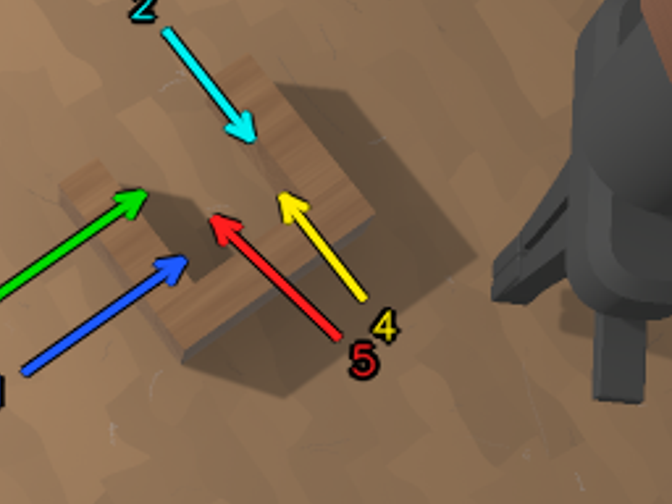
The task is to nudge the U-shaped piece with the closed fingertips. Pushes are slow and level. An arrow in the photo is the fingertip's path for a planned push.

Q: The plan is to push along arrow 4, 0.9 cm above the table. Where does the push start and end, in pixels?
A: From (362, 297) to (283, 197)

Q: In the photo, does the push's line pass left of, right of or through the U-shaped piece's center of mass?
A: Right of it

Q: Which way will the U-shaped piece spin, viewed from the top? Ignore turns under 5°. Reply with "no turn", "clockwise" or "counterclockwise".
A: counterclockwise
